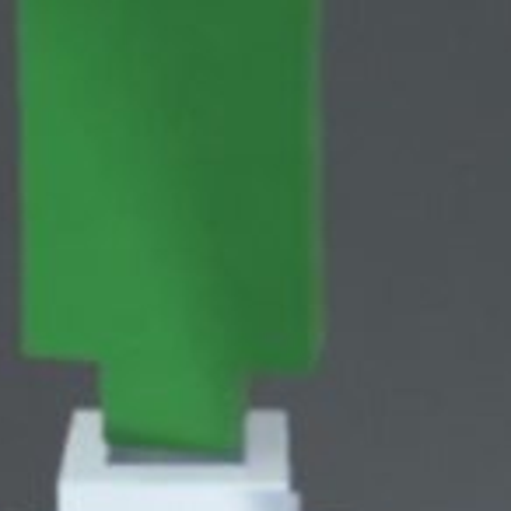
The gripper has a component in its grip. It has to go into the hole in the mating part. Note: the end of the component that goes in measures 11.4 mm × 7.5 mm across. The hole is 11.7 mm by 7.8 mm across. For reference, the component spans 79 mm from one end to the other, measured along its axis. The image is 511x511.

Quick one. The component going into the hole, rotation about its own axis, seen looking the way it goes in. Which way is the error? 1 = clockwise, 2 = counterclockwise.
1
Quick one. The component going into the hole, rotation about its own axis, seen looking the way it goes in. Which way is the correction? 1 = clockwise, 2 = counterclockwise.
2
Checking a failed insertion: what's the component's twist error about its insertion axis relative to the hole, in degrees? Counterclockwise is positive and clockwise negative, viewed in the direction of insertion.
-10.2°
